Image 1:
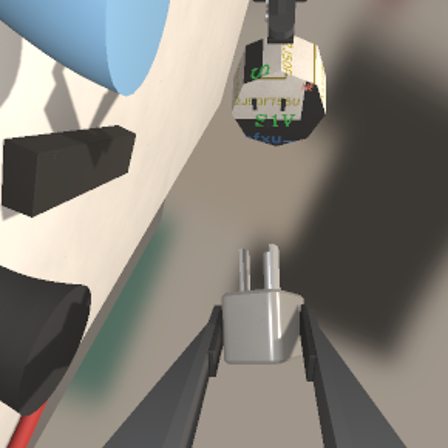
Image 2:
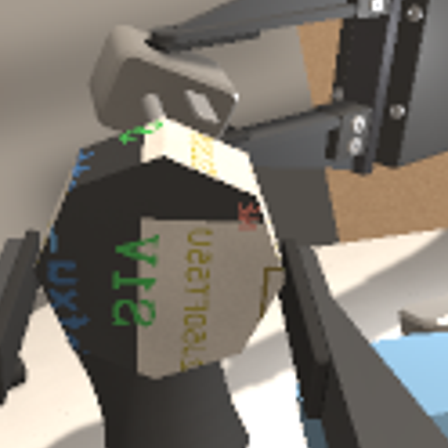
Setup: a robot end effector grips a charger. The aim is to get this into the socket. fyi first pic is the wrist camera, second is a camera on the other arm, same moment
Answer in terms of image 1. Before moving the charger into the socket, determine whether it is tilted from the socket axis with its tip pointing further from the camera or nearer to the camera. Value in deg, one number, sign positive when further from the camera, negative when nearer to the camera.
-10
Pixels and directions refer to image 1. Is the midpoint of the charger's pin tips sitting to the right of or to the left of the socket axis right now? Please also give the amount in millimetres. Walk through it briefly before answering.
Tip at (263, 249), socket at (268, 113)
Gap along the axis ≈ 67.7 mm
Pushed straight in, it lands at (269, 106)
Its miss has a component of 0.5 px to the right
Scale that way ≈ 2.22 px/mm
Offset = 0.5 / 2.22 = 0.2 mm
=> 0.2 mm right
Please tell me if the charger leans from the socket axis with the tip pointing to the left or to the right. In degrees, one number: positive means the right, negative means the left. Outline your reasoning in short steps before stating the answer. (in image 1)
Tip at (263, 249)
30 mm back along its center line: (266, 323)
If it were straight, that would be at (260, 321)
The difference has a component of 6.2 px to the right
At about 2.51 px/mm, that's 6.2 / 2.51 = 2.5 mm
Its rear end leans asin(2.5 / 30) = 5° that way, so its tip points to the left
=> -5
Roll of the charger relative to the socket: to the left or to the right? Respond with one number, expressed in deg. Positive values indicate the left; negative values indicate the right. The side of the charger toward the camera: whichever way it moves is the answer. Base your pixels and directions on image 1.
22
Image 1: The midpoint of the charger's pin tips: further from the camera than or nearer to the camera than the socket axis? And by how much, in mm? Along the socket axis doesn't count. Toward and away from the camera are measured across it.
4.4 mm nearer
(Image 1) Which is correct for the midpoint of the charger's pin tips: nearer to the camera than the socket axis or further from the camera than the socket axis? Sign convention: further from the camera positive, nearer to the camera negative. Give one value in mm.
-4.4
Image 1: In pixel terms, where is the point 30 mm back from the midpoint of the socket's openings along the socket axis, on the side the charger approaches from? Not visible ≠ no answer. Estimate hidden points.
(266, 172)
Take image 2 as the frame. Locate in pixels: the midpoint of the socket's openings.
(159, 247)
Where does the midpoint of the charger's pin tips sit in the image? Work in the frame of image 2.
(179, 134)
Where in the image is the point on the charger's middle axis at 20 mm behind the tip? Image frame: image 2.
(167, 106)
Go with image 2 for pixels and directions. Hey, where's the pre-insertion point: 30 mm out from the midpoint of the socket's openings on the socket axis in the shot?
(161, 188)
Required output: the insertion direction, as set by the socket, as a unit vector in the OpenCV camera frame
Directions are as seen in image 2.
[-0.05, 0.49, -0.87]
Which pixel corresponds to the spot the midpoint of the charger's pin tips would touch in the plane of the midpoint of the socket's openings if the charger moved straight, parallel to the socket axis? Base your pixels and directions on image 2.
(181, 247)
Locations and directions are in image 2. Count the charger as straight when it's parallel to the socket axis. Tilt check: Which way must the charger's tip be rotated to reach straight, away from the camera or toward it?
The tip must be rotated 5° toward the camera.
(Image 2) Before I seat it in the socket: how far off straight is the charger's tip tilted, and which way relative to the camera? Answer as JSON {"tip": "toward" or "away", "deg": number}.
{"tip": "away", "deg": 5}
